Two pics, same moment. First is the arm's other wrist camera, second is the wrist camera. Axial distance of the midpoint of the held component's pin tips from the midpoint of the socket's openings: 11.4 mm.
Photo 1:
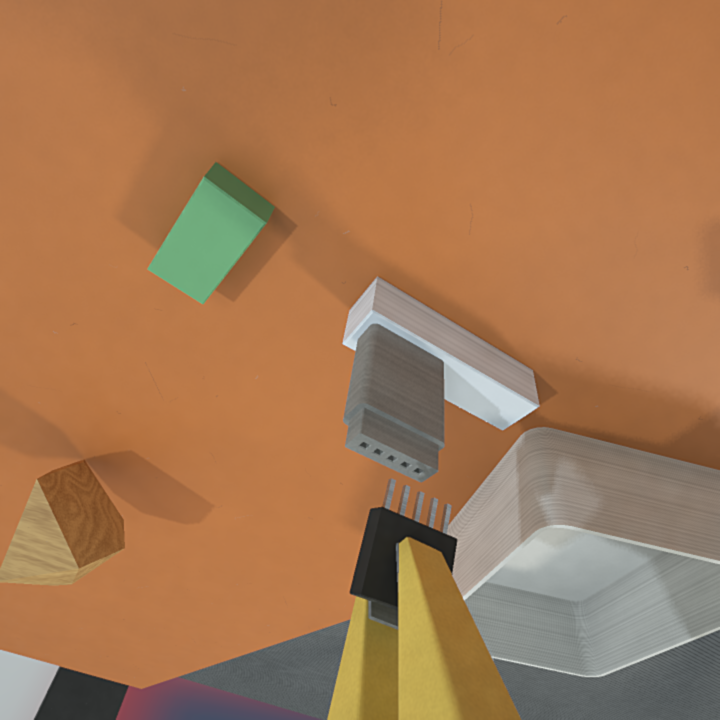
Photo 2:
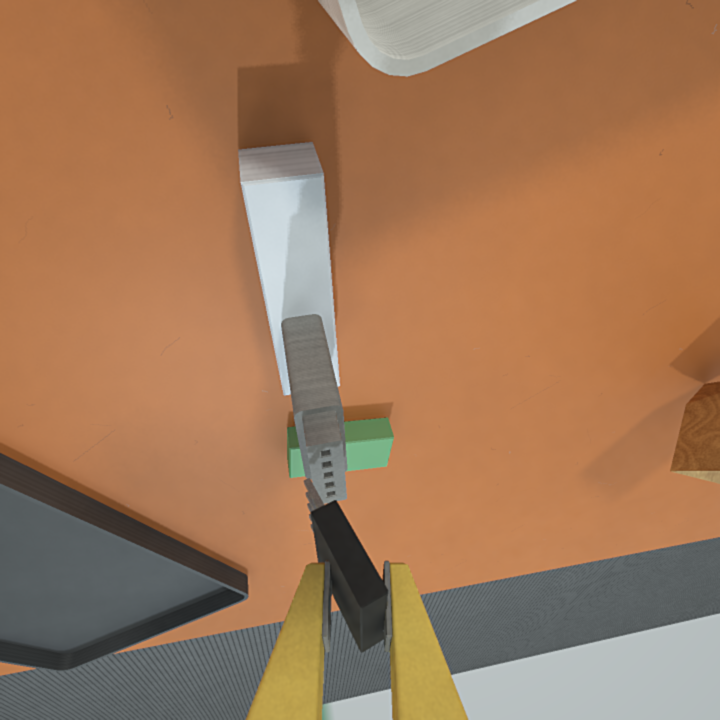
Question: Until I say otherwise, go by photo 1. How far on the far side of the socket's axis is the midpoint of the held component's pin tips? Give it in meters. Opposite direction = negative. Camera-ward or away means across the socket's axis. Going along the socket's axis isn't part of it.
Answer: -0.0009
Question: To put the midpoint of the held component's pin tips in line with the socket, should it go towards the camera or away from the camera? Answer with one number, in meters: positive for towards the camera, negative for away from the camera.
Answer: -0.0009
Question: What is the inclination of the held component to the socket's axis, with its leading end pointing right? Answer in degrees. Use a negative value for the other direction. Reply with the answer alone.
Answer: 9
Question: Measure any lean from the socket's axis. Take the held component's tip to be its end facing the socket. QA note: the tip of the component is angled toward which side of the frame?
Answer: Right
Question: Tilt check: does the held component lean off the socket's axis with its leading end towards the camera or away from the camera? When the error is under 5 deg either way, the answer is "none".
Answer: towards
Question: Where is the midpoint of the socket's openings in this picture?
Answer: (392, 458)
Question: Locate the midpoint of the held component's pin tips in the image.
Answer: (420, 492)
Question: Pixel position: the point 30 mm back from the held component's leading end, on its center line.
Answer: (398, 604)
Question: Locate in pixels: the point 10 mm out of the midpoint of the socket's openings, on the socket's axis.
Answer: (389, 487)
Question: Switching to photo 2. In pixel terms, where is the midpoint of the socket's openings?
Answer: (328, 475)
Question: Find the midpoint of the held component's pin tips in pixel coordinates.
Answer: (310, 504)
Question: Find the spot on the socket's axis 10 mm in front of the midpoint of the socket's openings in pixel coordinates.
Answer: (334, 508)
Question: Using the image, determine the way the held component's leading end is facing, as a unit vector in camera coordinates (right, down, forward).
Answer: [-0.48, -0.60, 0.64]
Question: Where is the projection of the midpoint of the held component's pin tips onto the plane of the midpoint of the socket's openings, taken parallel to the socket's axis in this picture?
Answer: (304, 464)
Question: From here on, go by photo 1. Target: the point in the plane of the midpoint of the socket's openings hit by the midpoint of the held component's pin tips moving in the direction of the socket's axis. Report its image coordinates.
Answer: (421, 459)
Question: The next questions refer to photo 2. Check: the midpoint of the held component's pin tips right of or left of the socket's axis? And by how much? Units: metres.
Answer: left, 0.0058 m
